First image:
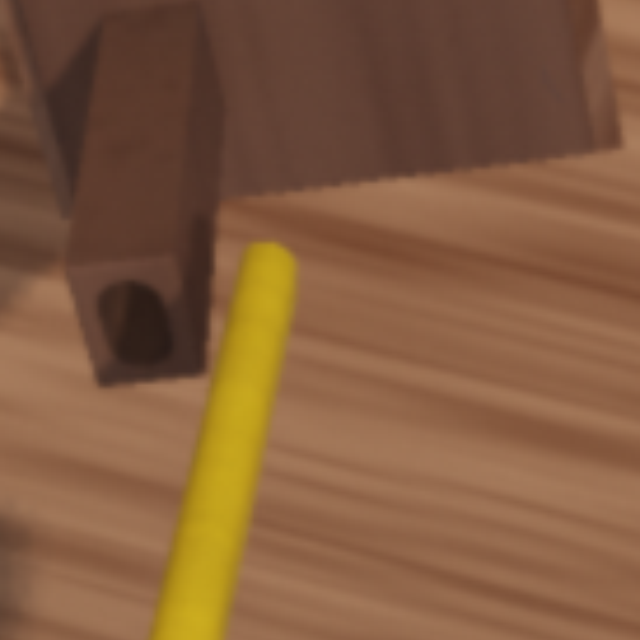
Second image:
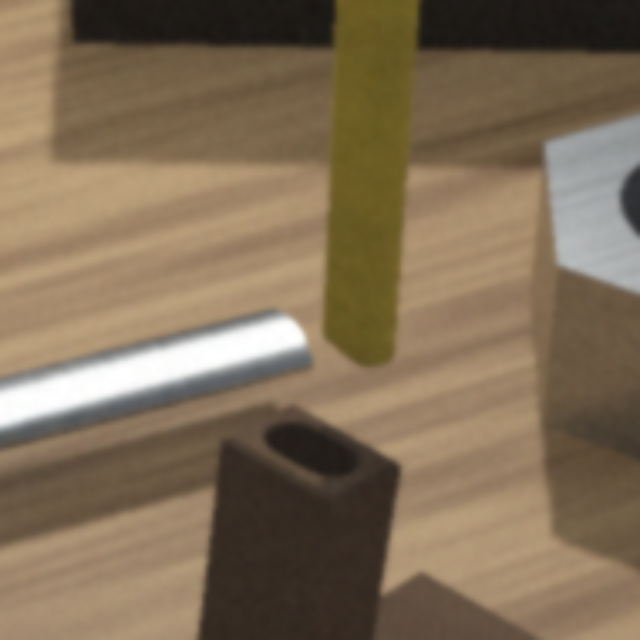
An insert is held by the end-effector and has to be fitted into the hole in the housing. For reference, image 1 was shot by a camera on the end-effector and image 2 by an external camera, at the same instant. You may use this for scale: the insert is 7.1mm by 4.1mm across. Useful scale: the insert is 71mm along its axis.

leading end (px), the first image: [268, 278]
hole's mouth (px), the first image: [135, 326]
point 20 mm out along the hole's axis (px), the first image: [111, 533]
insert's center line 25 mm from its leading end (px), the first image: [206, 552]
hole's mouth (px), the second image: [312, 448]
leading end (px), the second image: [358, 345]
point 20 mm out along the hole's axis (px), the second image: [344, 222]
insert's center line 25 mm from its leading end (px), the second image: [373, 78]
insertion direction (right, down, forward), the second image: [-0.16, 0.82, 0.55]
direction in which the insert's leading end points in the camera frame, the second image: [-0.08, 0.77, 0.64]
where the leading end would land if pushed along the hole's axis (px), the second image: [354, 373]
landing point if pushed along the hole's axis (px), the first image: [269, 253]
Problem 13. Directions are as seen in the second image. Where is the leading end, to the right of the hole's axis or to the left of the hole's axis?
right
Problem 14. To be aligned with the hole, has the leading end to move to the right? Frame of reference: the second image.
no
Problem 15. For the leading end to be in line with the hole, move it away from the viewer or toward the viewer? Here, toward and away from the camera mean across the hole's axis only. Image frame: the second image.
toward
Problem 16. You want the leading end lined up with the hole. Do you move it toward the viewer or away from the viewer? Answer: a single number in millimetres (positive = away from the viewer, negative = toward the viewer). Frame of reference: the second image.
-12.1
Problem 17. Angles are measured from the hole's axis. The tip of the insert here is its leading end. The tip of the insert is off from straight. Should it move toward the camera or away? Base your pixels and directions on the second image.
toward
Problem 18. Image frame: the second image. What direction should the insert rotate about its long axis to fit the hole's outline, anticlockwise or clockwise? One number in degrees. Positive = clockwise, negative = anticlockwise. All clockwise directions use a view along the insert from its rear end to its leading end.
-13
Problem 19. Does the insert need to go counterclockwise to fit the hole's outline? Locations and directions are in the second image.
Yes
